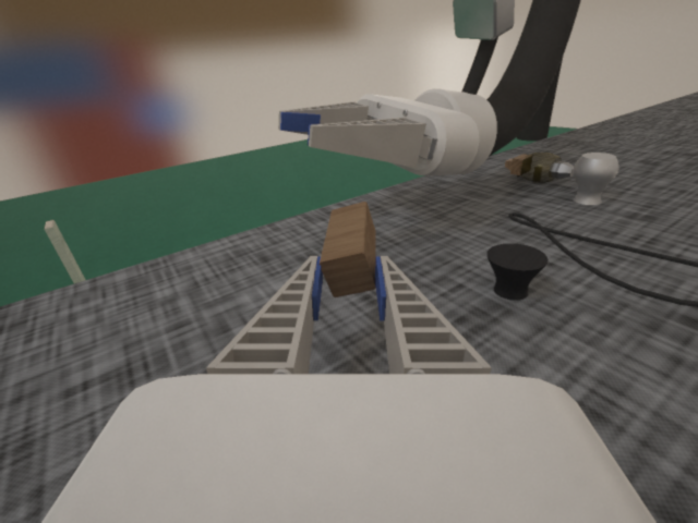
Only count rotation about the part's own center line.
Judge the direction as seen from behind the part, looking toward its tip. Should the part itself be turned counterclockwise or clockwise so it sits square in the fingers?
Clockwise
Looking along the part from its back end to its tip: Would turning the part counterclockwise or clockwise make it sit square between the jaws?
Clockwise
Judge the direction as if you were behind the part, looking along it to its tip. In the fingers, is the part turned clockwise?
No
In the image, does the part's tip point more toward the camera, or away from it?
Away
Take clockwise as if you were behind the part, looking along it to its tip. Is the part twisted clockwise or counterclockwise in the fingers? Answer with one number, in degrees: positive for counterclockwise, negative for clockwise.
+17
